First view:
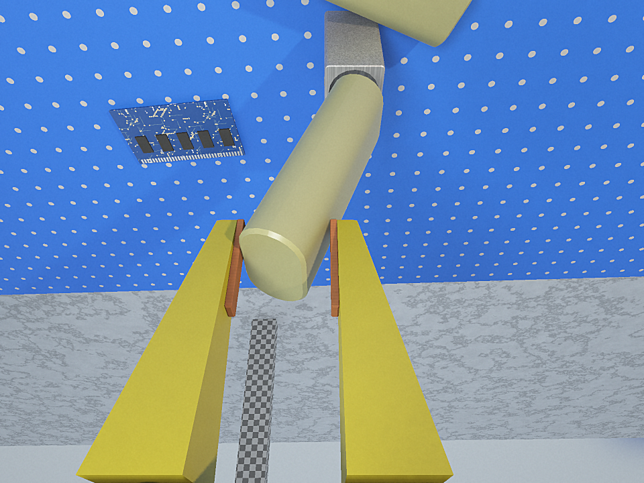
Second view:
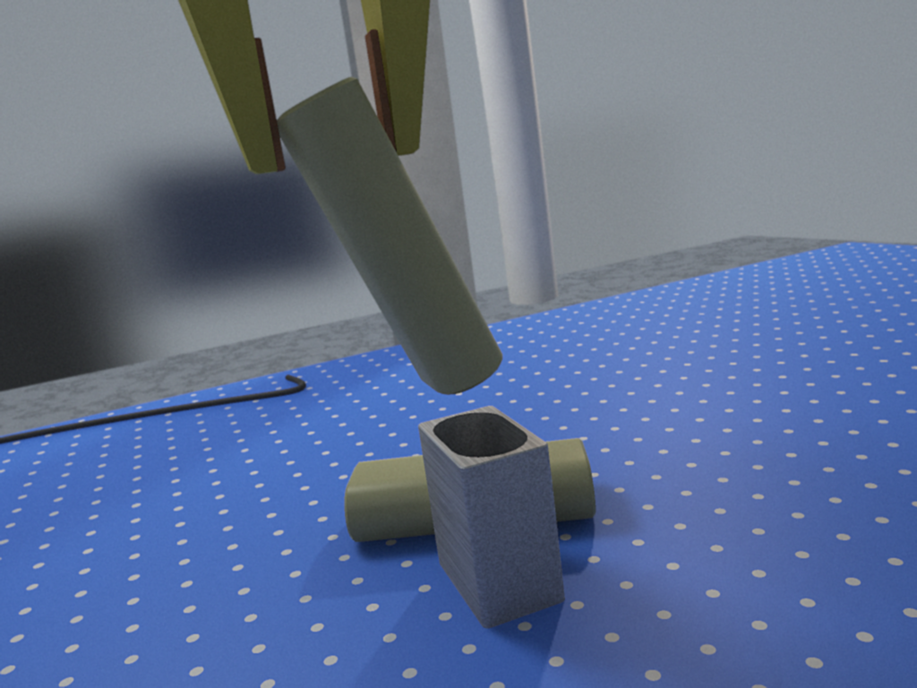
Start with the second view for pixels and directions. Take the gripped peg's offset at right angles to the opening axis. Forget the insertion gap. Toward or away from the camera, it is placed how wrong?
Too far away from the camera
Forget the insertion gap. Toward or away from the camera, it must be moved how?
Toward the camera
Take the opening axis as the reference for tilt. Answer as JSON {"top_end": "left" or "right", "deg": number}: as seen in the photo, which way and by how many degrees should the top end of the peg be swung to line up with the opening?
{"top_end": "right", "deg": 19.7}
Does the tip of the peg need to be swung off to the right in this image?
No.
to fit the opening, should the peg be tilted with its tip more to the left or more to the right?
left
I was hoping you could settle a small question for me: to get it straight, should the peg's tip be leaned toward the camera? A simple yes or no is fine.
Yes
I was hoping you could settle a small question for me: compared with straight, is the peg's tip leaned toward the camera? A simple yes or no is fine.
No
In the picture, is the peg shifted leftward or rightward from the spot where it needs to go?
It's shifted leftward.
